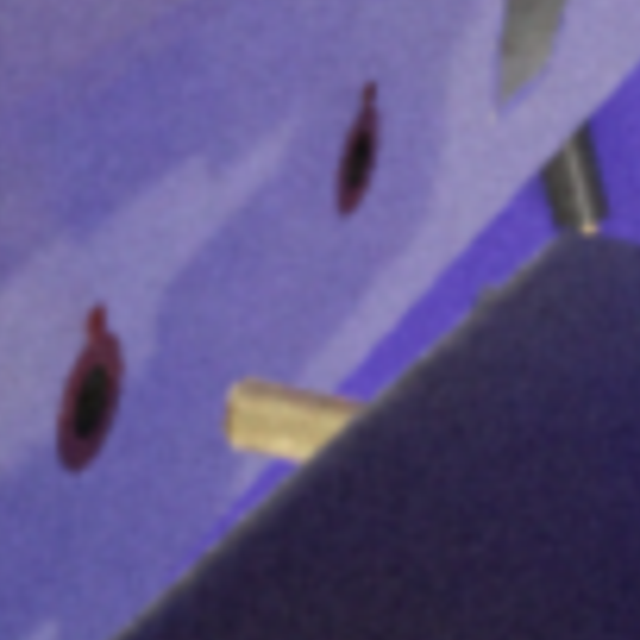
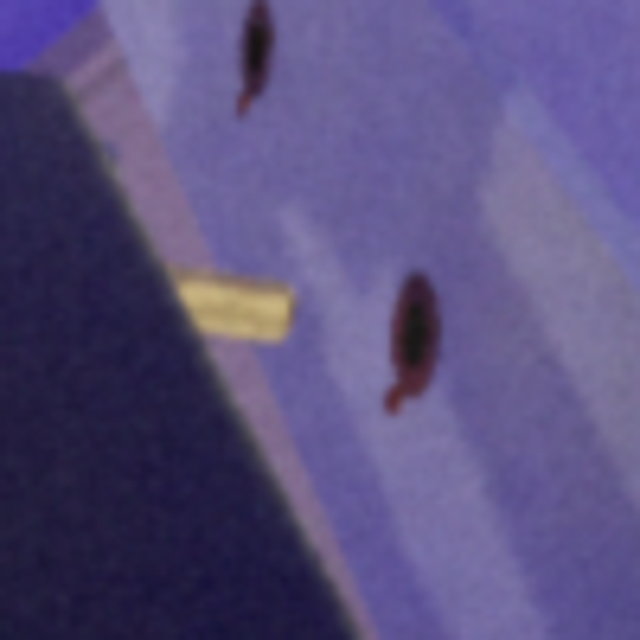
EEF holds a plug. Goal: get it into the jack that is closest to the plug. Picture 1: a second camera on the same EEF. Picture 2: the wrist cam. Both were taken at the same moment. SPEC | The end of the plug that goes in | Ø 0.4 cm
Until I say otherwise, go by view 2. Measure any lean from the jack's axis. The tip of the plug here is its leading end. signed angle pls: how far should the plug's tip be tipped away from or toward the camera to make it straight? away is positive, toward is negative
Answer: +8°
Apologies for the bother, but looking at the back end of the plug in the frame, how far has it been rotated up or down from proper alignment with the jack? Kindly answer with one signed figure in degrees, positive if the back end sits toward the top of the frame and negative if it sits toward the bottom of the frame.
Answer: +7°
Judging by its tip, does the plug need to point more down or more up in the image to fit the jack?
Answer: up
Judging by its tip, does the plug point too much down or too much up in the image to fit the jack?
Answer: down
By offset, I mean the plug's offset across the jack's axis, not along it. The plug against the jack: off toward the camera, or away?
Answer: away
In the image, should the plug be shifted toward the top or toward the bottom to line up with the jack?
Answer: Toward the bottom
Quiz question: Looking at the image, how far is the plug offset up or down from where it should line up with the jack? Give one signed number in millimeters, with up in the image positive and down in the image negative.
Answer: +1.2 mm
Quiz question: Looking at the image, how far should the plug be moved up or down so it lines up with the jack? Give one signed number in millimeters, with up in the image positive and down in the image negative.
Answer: -1.2 mm
